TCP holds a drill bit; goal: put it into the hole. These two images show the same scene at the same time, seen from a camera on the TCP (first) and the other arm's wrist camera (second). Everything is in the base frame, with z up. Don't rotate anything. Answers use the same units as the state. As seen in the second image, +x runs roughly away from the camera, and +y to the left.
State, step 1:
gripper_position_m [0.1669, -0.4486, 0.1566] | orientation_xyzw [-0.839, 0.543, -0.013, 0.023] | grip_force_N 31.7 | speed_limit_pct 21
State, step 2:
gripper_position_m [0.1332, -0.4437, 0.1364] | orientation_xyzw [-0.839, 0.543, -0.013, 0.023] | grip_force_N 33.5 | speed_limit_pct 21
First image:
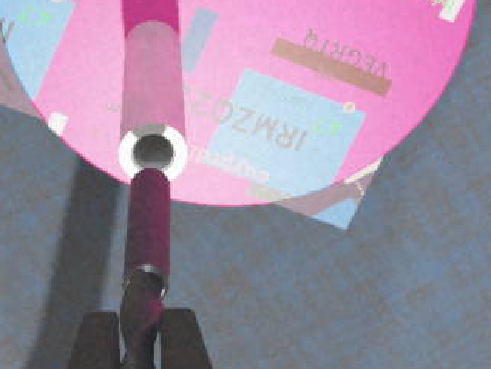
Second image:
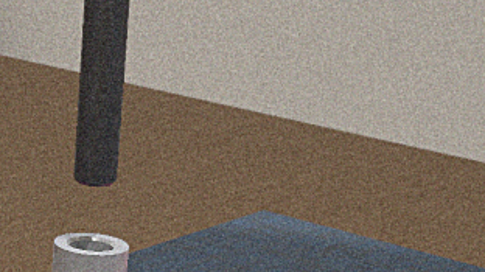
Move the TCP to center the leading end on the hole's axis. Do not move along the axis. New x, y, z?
[0.1337, -0.4440, 0.1364]

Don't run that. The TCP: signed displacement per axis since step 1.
[-0.0337, 0.0049, -0.0202]

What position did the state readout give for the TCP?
[0.1332, -0.4437, 0.1364]
